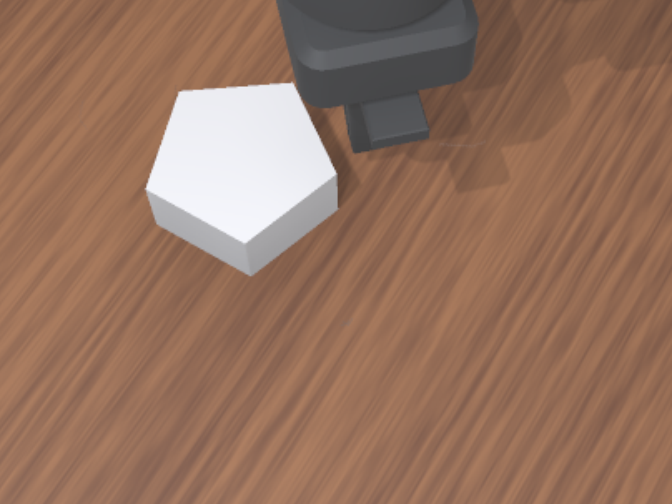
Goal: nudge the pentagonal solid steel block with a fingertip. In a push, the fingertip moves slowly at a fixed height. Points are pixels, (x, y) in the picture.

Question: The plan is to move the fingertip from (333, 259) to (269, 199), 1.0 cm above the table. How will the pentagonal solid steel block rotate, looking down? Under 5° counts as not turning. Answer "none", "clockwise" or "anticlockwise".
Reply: none
